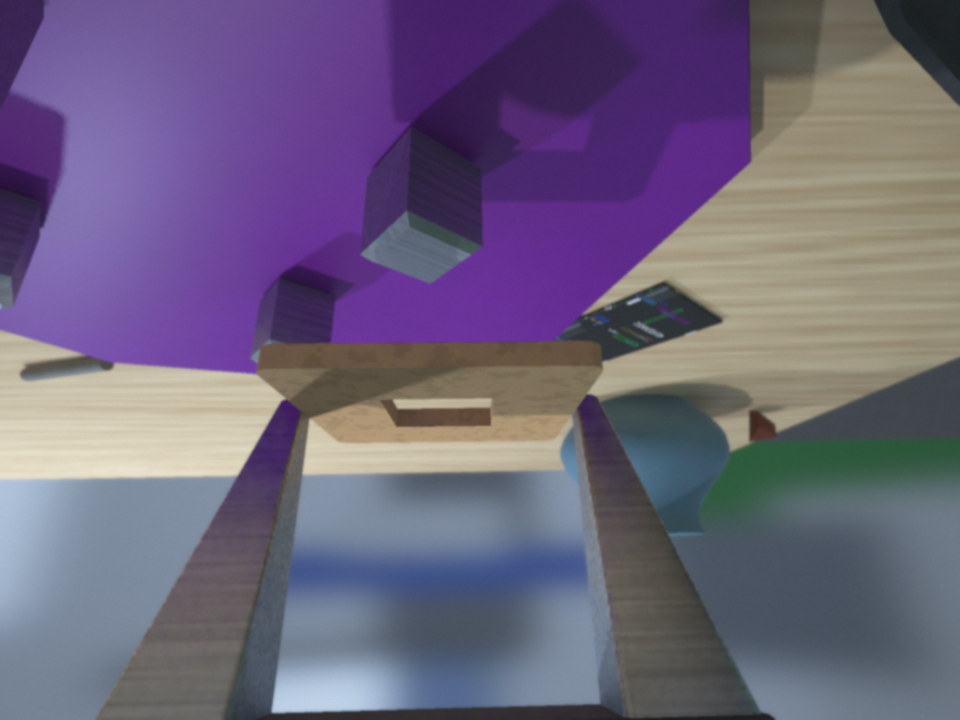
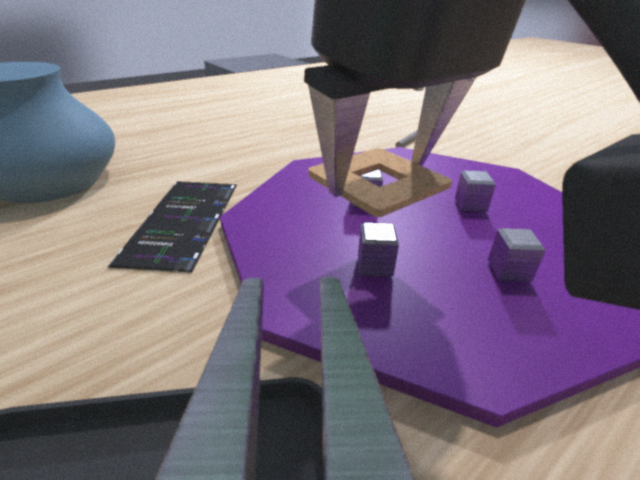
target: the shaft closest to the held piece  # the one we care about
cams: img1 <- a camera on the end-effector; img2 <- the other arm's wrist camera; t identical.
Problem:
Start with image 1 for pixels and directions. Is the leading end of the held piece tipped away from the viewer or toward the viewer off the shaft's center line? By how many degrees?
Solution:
0°
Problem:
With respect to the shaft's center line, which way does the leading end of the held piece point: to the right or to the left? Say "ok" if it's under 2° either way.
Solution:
ok
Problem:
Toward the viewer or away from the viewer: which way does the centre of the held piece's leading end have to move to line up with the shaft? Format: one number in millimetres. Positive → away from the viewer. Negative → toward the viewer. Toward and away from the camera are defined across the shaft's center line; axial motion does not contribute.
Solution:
-0.4
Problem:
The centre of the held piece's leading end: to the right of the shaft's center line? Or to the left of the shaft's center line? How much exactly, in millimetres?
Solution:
5.3 mm right
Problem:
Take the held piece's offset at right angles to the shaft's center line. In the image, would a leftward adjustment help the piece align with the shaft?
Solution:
Yes
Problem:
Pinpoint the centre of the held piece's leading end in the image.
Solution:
(441, 393)
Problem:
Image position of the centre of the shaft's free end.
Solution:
(420, 257)
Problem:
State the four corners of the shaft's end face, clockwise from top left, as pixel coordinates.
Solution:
(371, 260), (409, 226), (470, 254), (429, 283)
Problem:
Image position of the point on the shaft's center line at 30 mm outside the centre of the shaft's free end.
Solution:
(416, 378)
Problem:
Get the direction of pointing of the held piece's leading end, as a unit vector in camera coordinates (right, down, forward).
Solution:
[-0.02, -0.93, 0.37]
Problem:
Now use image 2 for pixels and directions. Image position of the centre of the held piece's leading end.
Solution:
(378, 181)
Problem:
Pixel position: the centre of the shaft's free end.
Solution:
(379, 231)
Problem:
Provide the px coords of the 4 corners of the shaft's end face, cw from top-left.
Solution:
(364, 223), (392, 224), (395, 239), (366, 238)
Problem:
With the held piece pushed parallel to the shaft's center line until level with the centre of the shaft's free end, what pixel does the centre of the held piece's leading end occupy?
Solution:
(372, 233)
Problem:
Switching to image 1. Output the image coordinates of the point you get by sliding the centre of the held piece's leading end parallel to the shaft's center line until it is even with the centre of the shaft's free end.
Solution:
(443, 259)
